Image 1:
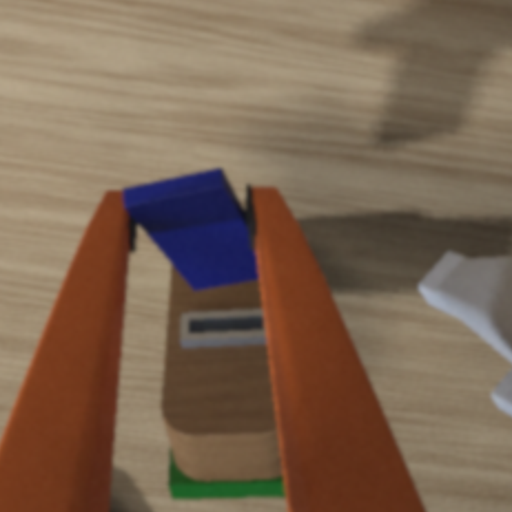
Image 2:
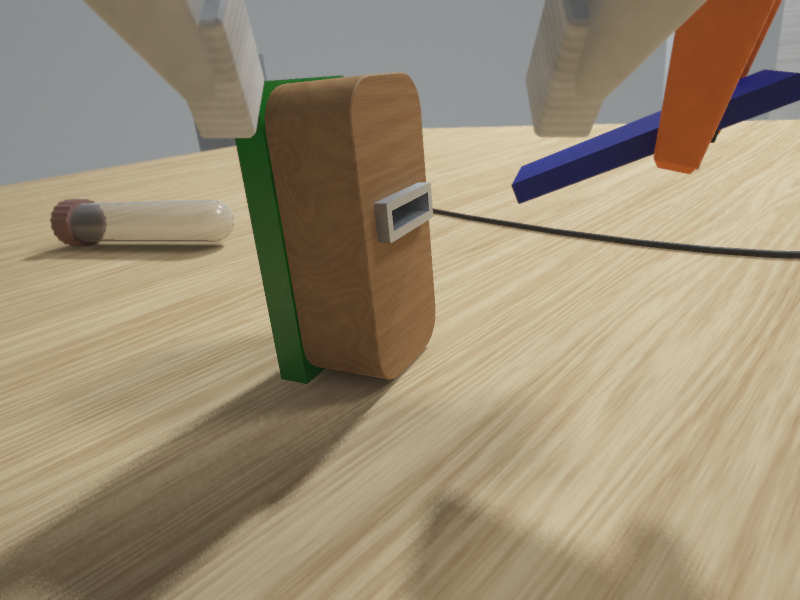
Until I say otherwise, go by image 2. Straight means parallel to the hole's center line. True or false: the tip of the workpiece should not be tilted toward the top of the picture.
False

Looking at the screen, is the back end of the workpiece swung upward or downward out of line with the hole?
upward

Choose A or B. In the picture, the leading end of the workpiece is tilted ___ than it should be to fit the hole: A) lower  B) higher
A

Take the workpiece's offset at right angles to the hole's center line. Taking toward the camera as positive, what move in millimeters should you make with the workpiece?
-7 mm

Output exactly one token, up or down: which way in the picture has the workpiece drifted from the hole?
up

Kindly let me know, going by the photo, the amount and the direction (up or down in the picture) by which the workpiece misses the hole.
Up, 7 mm

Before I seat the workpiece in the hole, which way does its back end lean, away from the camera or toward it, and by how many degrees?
Away from the camera, by 4.9 degrees.

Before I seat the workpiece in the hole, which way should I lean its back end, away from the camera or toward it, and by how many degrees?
Toward the camera, by 4.9 degrees.
